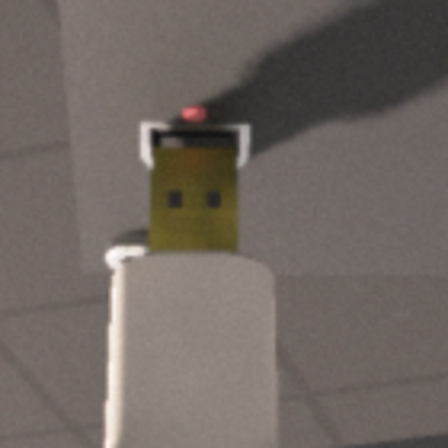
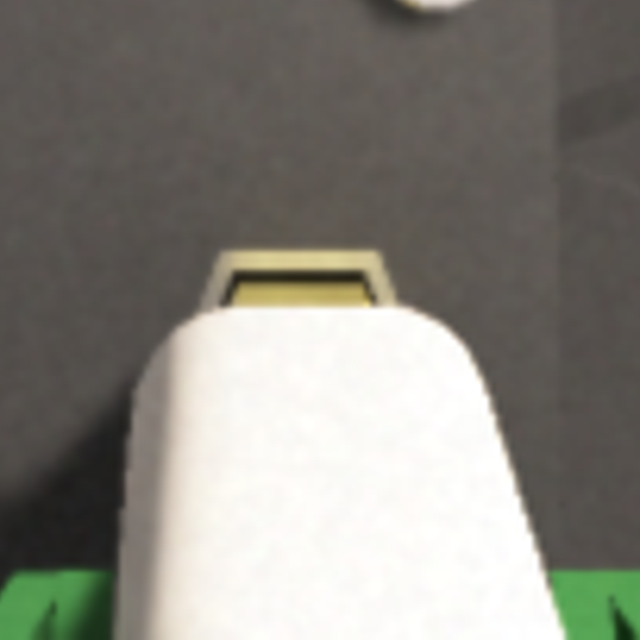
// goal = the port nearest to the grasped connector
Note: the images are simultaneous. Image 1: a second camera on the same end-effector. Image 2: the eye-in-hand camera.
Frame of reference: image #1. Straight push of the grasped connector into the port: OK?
Yes. It's lined up and straight, so guide it straight in.

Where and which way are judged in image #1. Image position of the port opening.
(194, 151)

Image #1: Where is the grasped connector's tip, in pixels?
(194, 166)

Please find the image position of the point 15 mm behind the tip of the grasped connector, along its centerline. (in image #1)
(193, 310)

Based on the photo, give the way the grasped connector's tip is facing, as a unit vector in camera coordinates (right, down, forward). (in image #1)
[0.00, -0.76, 0.65]

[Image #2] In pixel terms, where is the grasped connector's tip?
(300, 370)

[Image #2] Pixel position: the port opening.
(299, 361)

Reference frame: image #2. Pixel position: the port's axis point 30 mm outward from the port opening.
(325, 586)

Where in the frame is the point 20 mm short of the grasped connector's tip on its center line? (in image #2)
(315, 511)

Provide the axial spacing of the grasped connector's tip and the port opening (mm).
1.7

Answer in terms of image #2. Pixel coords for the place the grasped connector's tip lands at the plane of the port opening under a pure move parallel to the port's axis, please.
(298, 360)

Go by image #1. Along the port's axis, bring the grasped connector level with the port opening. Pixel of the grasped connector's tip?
(194, 151)
